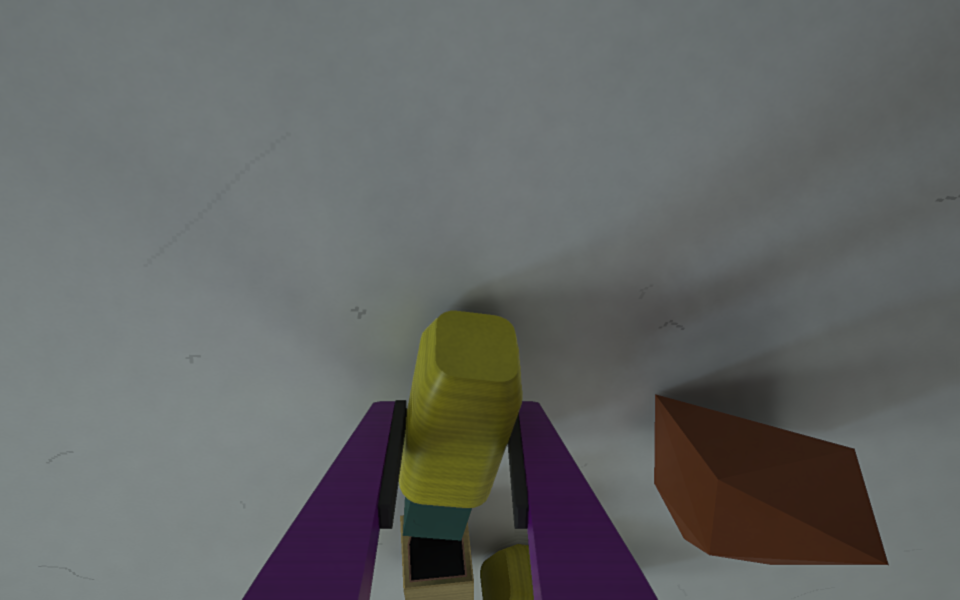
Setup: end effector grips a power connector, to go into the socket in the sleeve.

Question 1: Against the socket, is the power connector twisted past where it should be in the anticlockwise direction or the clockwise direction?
clockwise
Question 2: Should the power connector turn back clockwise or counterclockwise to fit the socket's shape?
counterclockwise
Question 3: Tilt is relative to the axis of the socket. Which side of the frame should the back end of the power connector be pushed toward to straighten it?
Left
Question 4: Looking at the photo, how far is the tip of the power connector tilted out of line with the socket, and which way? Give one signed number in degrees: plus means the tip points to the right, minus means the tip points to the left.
-11°
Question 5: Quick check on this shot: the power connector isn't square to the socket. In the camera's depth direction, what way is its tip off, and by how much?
Toward the camera, 5°
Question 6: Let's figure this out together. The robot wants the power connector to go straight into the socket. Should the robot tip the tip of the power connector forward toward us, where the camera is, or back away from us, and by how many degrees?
Back away from us, 5 degrees.
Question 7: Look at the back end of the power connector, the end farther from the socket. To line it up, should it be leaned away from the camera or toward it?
Toward it
